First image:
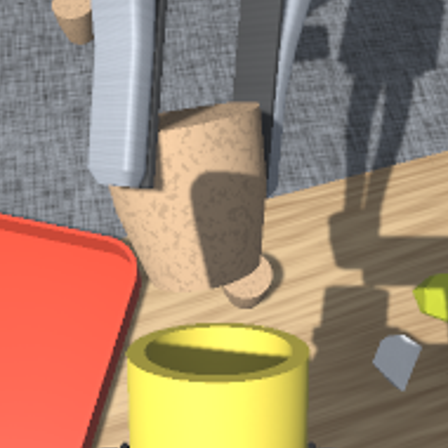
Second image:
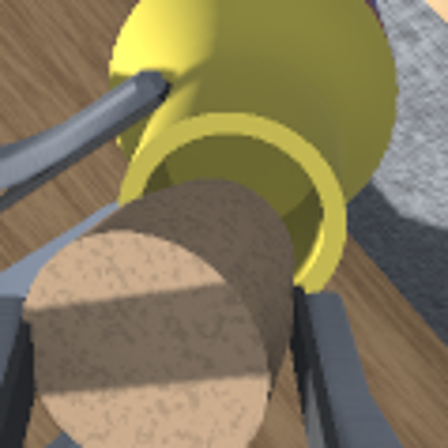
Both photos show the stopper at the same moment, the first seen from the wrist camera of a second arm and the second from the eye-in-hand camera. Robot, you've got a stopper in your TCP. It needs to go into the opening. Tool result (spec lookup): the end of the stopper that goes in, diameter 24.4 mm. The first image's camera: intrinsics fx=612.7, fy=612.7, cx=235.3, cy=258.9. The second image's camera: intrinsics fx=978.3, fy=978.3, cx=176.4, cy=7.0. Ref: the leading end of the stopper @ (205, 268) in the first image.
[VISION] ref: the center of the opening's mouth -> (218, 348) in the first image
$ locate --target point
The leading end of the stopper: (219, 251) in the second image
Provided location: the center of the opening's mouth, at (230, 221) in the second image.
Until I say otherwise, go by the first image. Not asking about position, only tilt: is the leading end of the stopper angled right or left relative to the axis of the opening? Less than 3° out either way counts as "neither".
right
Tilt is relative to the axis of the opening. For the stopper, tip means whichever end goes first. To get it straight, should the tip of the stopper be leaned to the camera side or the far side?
Lean it 9° to the camera side.
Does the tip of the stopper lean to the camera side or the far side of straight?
It leans to the far side, by 9°.
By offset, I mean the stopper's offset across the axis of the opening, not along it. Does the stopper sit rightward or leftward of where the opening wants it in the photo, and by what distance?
Leftward, 2.1 mm
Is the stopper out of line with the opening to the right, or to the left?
left
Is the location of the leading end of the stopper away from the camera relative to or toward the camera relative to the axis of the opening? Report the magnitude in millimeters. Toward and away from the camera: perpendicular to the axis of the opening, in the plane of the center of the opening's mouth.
away, 1.1 mm
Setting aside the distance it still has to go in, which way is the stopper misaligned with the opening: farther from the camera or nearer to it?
Farther
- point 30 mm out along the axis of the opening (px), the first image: (218, 170)
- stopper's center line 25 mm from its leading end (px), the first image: (176, 119)
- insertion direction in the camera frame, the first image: [0.00, 0.98, 0.18]
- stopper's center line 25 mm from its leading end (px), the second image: (140, 357)
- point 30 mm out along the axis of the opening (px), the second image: (210, 345)
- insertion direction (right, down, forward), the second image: [0.12, -0.22, 0.97]
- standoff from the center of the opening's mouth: 13.6 mm
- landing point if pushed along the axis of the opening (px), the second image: (227, 204)
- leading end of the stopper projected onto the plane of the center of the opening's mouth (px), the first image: (206, 346)
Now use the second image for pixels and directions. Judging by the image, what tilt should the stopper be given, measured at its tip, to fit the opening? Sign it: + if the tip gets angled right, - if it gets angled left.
-13°
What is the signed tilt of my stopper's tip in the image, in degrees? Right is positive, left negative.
13°
